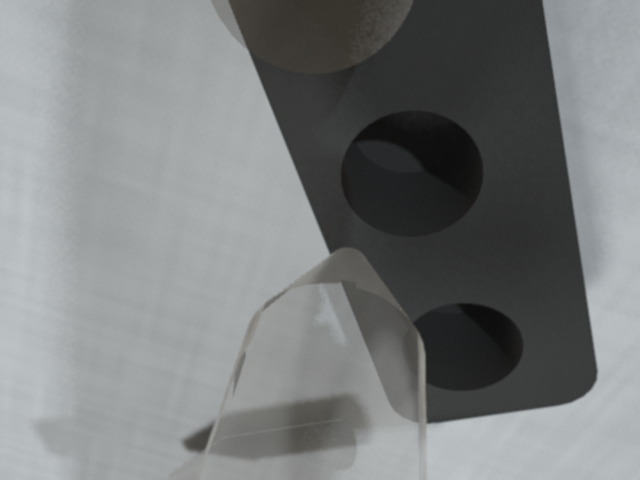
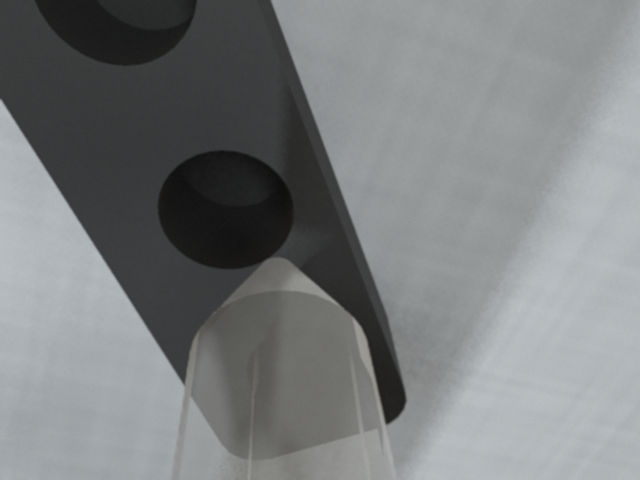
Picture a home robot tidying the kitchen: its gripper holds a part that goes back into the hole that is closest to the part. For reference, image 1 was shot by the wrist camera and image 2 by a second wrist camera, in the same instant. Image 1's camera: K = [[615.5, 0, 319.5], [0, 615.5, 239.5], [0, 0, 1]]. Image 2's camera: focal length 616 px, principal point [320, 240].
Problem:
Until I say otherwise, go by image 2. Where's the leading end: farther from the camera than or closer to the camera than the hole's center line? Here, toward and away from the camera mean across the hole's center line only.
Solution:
Closer

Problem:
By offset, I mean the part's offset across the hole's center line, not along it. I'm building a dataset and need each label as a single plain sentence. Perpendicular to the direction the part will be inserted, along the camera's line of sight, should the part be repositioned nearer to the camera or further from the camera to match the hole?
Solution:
It should be repositioned further from the camera.

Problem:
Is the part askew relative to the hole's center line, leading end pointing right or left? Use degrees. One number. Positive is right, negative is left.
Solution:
-1

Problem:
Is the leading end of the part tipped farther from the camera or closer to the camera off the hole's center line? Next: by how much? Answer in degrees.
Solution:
0°

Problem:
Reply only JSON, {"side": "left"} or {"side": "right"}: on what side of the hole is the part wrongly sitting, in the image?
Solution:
{"side": "right"}

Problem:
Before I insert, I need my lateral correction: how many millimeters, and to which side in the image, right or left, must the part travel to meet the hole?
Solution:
10.2 mm, left
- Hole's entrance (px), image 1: [411, 177]
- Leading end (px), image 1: [348, 262]
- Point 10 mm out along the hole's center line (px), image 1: [412, 202]
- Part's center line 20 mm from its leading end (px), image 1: [335, 344]
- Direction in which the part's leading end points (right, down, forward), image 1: [0.13, -0.54, 0.83]
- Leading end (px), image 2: [277, 272]
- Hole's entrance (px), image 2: [226, 213]
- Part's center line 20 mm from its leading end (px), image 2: [279, 352]
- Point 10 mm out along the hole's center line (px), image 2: [222, 237]
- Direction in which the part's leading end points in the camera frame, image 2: [-0.08, -0.52, 0.85]
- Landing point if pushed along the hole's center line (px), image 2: [277, 200]
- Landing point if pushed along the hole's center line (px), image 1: [356, 186]
